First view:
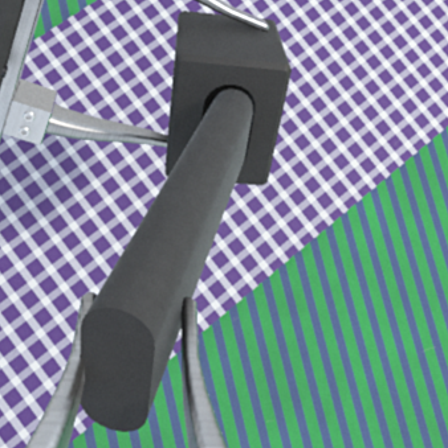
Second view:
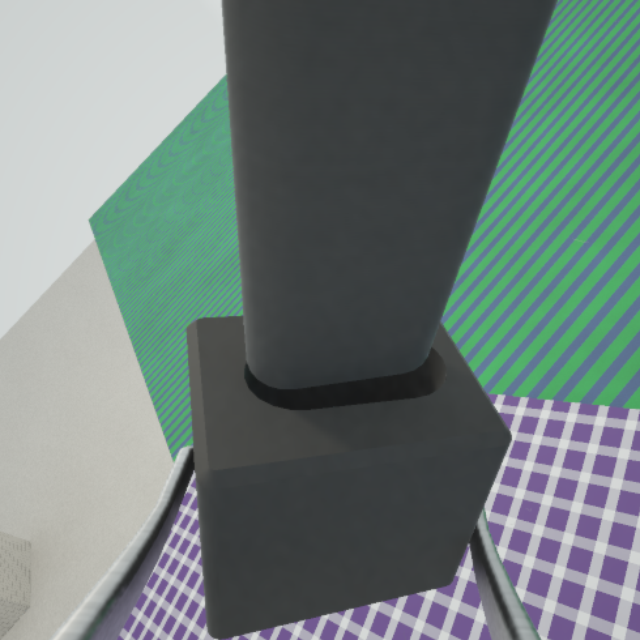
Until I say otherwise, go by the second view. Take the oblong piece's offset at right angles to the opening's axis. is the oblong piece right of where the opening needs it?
no

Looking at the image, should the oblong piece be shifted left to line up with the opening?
No

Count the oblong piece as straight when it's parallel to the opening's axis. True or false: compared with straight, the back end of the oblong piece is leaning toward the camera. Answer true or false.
true

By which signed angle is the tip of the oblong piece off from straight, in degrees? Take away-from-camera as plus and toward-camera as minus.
+15°

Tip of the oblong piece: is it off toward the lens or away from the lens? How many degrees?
Away from the lens, 15°
